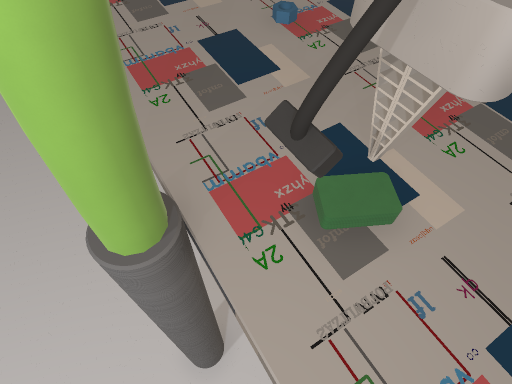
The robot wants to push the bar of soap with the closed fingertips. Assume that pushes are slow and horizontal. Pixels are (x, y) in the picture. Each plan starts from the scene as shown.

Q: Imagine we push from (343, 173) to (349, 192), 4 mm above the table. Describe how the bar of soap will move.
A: It slides along with almost no turn.

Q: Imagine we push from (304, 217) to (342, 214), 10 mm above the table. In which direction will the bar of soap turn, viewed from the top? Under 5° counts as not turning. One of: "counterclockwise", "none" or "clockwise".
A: counterclockwise

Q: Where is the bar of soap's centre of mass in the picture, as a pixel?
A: (355, 200)

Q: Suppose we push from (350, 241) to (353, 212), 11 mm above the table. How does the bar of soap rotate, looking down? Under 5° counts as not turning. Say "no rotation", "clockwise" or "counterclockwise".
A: no rotation

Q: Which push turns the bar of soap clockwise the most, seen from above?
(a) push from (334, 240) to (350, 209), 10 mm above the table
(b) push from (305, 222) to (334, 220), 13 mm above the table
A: (a)

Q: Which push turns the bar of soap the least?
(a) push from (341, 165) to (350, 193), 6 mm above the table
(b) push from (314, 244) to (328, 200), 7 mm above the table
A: (a)

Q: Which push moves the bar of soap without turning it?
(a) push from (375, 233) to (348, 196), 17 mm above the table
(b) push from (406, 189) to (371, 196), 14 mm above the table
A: (b)

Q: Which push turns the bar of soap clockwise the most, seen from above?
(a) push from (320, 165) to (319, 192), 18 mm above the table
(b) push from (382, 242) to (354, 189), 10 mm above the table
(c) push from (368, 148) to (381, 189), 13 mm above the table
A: (c)

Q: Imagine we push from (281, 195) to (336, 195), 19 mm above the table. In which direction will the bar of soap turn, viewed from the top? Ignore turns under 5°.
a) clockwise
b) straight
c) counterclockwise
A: b

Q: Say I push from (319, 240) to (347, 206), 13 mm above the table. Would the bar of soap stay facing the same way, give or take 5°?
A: No.

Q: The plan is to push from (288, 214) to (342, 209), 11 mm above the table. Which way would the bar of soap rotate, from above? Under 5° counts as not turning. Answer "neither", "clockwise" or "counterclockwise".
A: counterclockwise

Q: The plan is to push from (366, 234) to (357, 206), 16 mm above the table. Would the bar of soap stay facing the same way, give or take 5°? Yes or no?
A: Yes

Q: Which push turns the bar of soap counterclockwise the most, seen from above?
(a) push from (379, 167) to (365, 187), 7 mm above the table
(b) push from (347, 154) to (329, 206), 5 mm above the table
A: (b)
